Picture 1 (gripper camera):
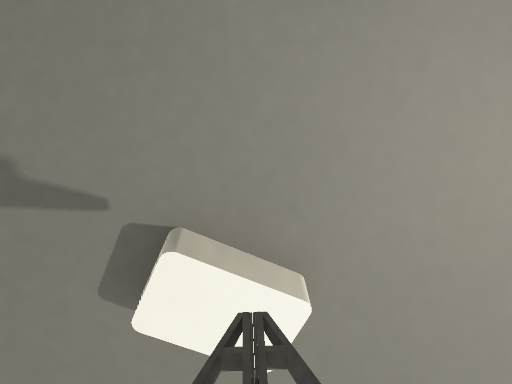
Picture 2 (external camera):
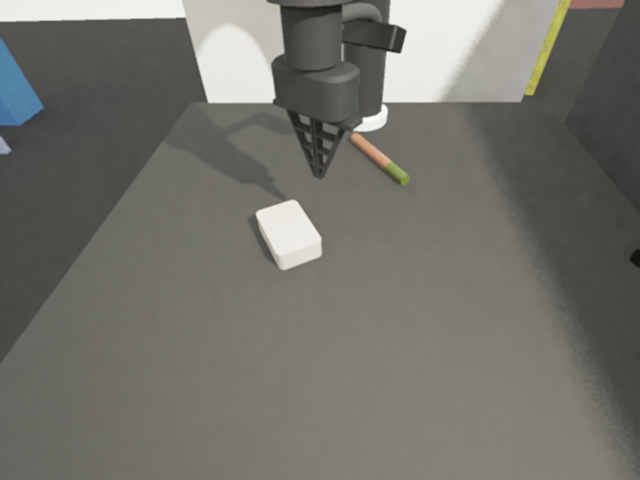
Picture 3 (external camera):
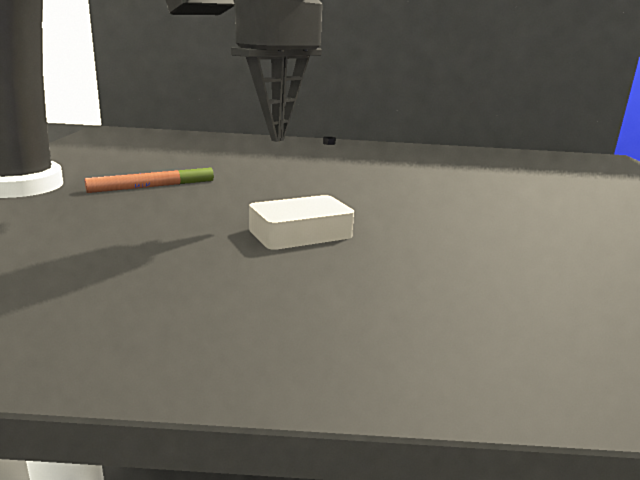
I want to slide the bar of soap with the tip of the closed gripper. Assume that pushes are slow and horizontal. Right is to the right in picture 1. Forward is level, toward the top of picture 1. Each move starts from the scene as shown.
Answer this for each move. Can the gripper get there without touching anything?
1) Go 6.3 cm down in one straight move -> Yes
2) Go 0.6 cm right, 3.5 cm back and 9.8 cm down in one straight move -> No
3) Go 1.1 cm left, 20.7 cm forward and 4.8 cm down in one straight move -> Yes
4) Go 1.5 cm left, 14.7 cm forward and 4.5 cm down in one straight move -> Yes
